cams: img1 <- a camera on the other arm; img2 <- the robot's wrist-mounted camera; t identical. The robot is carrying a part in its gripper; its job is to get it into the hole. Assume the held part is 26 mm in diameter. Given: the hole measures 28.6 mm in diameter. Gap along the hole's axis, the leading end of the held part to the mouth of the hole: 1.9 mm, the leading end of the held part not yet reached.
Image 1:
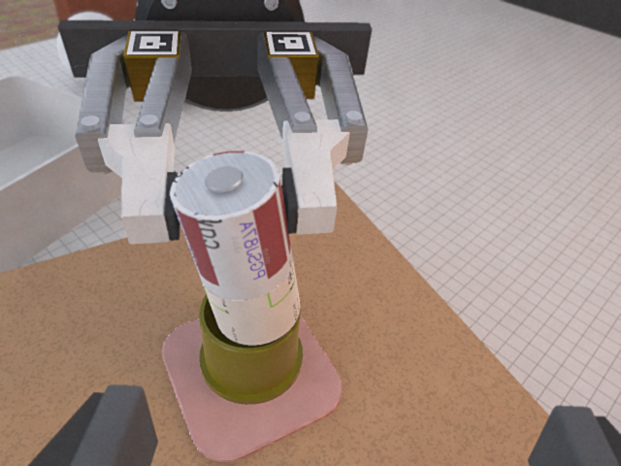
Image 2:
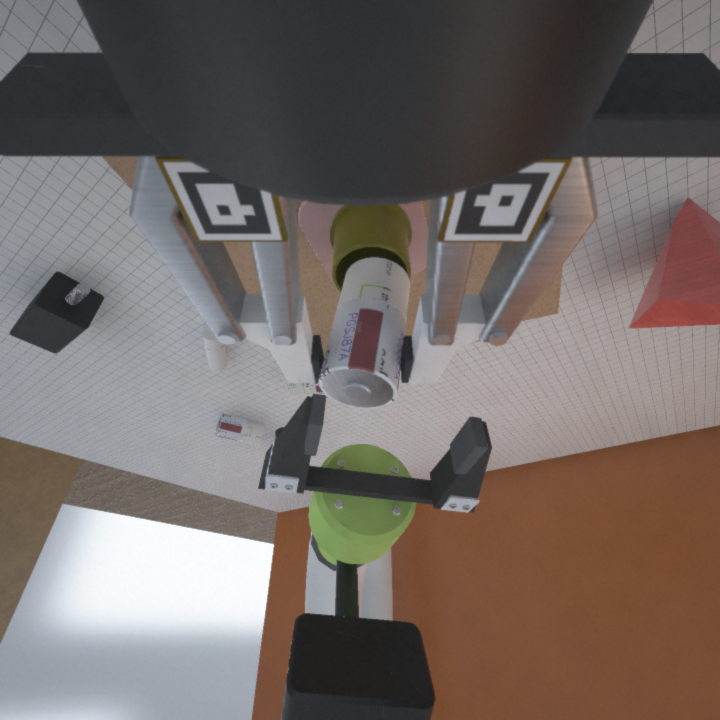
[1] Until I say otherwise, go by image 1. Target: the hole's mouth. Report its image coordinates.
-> [250, 309]
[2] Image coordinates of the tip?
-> [258, 309]
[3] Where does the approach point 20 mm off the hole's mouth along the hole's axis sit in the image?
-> [248, 265]
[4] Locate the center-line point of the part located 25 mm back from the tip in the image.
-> [243, 253]
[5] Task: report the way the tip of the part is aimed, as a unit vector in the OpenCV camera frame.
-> [0.08, 0.71, 0.70]
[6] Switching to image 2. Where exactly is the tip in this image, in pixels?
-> [377, 282]
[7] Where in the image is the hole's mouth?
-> [371, 276]
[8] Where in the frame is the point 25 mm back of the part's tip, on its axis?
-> [368, 330]
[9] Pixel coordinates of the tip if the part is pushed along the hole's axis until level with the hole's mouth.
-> [377, 279]
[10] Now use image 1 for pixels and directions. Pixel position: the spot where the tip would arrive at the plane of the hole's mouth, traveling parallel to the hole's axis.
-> [258, 313]
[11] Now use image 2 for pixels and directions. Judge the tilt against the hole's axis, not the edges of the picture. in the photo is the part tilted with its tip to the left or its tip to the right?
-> right
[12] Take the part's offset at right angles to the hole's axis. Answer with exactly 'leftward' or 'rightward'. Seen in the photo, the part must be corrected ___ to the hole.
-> leftward
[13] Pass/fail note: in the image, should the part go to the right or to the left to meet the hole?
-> To the left
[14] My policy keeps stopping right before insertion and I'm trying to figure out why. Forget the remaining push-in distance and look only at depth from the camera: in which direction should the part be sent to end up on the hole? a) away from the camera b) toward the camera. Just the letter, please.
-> b
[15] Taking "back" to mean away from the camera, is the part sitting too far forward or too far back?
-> too far back
